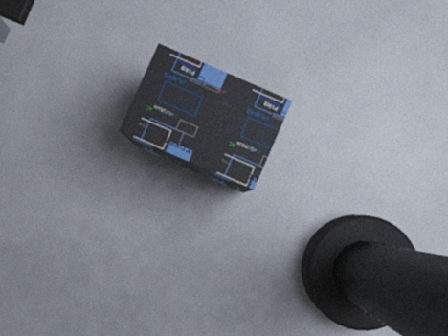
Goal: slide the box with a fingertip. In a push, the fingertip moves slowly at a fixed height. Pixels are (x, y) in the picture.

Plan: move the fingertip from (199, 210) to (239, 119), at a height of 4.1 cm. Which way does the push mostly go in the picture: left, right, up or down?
up

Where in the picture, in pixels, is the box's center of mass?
(205, 126)

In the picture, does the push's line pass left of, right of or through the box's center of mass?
Right of it

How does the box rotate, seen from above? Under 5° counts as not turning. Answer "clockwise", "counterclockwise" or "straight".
counterclockwise
